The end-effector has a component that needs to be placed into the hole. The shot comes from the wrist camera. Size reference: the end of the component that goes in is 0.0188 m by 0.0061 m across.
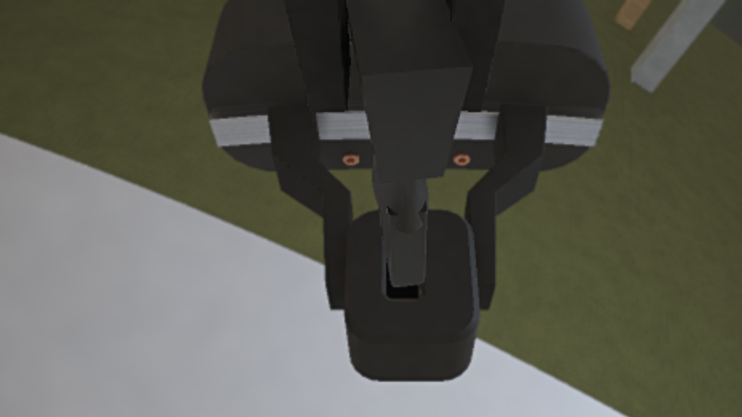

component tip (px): (401, 248)
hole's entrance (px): (403, 259)
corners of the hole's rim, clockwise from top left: (386, 225), (419, 225), (421, 296), (386, 296)
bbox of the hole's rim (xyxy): [386, 225, 421, 296]
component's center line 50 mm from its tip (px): (396, 17)
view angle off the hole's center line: 38°
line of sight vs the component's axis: 39°
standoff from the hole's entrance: 17.4 mm
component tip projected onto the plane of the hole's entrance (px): (400, 300)
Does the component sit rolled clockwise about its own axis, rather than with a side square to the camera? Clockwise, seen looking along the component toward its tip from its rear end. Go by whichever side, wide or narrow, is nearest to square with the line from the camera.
no
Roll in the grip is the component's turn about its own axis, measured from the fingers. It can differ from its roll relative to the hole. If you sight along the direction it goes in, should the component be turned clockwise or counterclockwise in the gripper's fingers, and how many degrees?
Clockwise, 8 degrees
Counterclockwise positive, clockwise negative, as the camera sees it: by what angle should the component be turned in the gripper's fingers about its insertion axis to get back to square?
-8°
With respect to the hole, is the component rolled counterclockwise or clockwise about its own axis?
counterclockwise
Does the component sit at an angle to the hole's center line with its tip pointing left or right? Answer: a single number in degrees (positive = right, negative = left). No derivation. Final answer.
1
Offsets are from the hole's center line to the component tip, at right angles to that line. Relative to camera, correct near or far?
Far
